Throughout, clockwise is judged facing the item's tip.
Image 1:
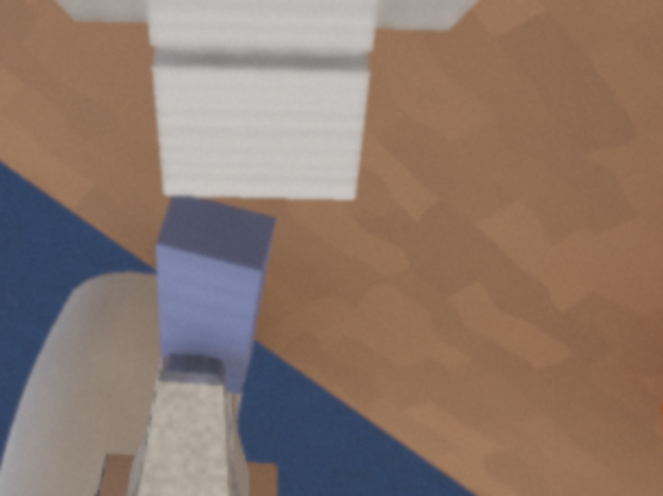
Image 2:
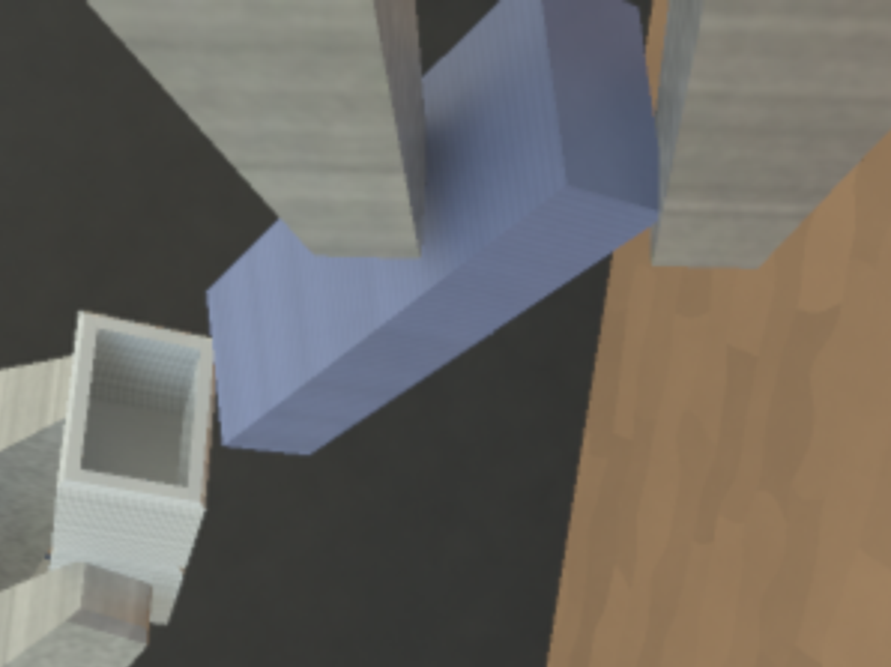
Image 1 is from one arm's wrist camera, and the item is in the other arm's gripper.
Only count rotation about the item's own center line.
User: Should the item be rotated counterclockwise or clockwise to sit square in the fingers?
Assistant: counterclockwise

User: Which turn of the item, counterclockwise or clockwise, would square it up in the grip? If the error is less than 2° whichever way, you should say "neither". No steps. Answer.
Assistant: counterclockwise
